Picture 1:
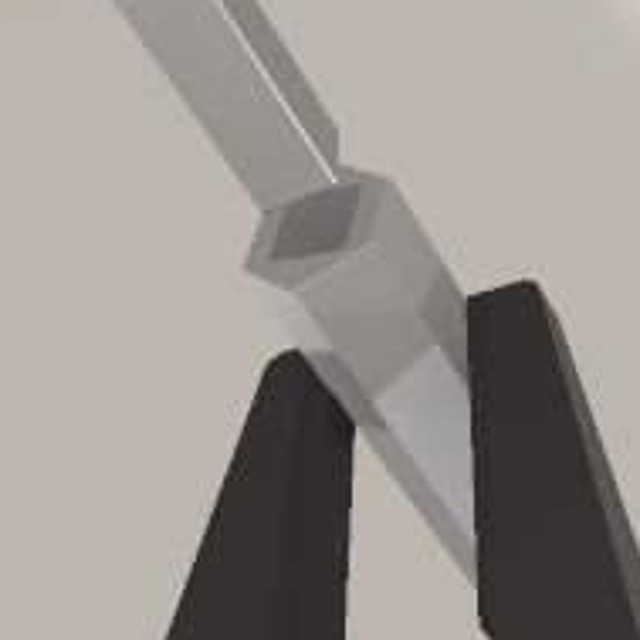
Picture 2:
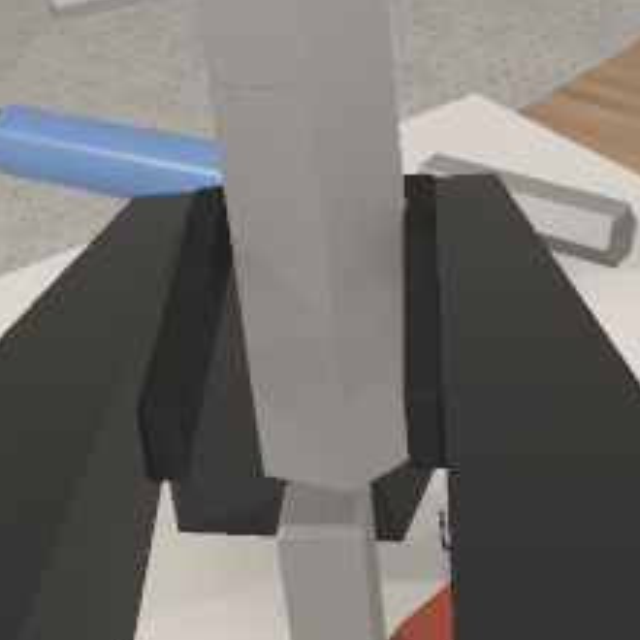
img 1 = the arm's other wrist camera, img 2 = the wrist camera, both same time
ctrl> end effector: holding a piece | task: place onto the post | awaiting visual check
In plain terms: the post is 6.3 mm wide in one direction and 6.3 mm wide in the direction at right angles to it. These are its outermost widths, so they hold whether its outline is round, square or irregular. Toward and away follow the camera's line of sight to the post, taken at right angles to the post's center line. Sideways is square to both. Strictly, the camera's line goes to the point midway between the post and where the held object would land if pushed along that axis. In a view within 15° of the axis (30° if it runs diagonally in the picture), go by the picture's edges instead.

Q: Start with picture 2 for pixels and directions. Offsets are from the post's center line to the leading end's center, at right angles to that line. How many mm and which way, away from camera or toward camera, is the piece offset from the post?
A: 0.6 mm away from the camera.
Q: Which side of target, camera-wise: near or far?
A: Far.
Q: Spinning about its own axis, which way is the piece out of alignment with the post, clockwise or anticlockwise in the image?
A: It's out anticlockwise.
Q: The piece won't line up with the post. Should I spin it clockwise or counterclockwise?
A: Spin it 14° clockwise.
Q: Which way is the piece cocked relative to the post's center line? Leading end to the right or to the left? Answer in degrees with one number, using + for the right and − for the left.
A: 0
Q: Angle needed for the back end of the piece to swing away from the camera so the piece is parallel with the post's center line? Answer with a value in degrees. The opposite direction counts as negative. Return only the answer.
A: 0
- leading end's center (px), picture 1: [315, 222]
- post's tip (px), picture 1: [303, 176]
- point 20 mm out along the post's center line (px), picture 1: [416, 347]
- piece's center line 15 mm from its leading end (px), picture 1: [398, 346]
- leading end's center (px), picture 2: [339, 436]
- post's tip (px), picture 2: [323, 501]
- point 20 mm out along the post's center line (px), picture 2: [294, 267]
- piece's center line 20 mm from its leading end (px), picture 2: [312, 193]
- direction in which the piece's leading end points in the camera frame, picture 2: [0.10, 0.91, 0.41]
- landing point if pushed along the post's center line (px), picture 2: [346, 493]
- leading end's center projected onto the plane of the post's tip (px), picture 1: [284, 175]
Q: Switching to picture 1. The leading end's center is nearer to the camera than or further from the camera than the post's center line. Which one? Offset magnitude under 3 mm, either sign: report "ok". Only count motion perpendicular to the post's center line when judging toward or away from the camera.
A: ok
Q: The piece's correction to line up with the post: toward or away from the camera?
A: Toward
